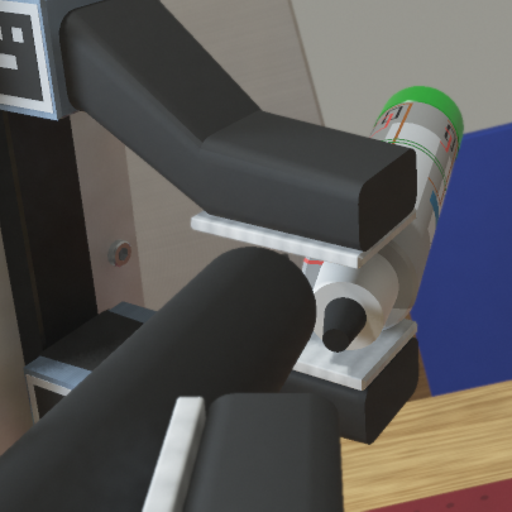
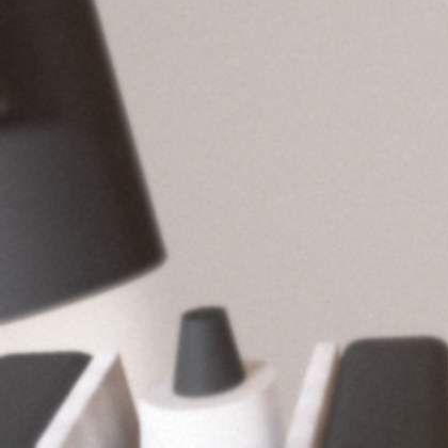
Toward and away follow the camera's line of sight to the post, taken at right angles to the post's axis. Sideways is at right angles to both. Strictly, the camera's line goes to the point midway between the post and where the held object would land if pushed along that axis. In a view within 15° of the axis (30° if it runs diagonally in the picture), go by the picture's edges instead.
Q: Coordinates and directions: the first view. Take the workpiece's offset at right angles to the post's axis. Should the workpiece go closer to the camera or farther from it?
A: Farther
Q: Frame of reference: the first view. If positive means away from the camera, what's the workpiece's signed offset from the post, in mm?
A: -2.5 mm
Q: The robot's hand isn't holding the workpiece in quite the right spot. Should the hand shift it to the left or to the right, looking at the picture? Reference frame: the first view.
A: It should shift it to the right.
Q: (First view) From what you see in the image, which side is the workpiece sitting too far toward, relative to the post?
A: The left
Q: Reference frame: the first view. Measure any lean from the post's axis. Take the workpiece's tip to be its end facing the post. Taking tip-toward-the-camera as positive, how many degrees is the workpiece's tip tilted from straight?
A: -11 degrees
